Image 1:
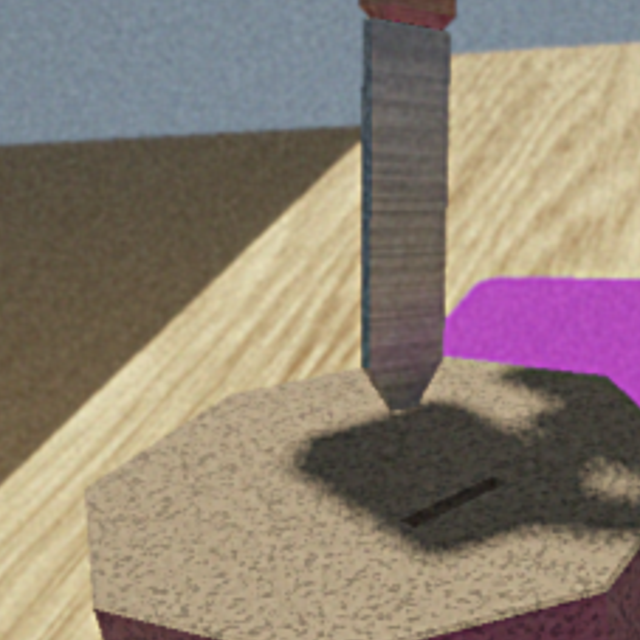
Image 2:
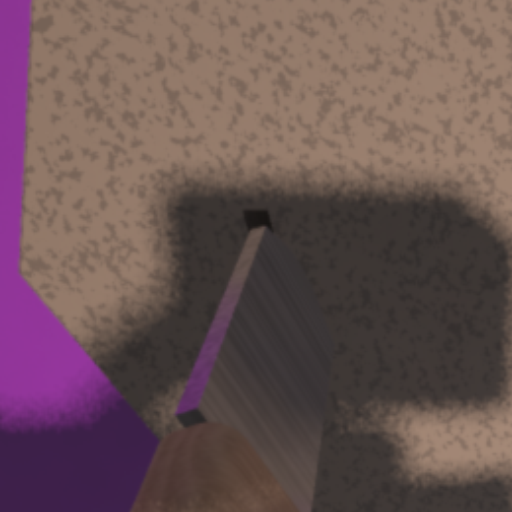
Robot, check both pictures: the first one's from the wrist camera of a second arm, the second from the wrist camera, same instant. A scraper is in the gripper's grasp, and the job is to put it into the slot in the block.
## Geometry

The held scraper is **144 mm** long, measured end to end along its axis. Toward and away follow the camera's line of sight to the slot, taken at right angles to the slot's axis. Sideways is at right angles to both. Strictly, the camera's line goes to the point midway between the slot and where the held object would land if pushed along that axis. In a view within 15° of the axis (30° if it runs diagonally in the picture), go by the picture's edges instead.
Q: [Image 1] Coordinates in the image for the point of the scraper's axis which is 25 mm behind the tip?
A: (405, 260)
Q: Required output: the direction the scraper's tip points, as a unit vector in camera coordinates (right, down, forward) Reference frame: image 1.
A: [-0.04, 0.96, 0.29]
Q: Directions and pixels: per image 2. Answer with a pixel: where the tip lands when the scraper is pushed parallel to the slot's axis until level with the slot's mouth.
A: (325, 261)
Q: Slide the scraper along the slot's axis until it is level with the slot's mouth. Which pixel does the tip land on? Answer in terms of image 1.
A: (414, 488)
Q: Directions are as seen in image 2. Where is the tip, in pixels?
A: (299, 271)
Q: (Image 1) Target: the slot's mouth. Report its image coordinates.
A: (454, 501)
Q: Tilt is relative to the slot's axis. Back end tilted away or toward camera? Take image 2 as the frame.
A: toward
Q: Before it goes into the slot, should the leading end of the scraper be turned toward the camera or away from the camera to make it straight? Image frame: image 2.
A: toward
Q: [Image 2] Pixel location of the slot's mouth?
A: (271, 275)
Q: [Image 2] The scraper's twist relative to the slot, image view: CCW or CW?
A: CCW
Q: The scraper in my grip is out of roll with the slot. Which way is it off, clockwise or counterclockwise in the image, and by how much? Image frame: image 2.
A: Counterclockwise, by 13°.
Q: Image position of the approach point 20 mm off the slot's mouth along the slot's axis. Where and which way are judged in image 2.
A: (230, 289)
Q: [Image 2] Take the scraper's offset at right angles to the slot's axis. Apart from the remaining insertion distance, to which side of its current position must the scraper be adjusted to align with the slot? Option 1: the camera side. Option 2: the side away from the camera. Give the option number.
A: 2
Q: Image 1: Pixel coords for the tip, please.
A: (403, 408)
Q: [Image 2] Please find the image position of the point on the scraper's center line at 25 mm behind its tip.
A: (282, 338)
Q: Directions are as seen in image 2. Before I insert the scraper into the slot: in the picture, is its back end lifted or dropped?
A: Dropped
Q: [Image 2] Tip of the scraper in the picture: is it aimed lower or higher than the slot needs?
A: higher
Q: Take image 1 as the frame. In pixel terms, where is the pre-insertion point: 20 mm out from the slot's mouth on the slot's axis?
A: (441, 396)
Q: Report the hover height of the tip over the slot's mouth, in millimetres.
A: 15.7
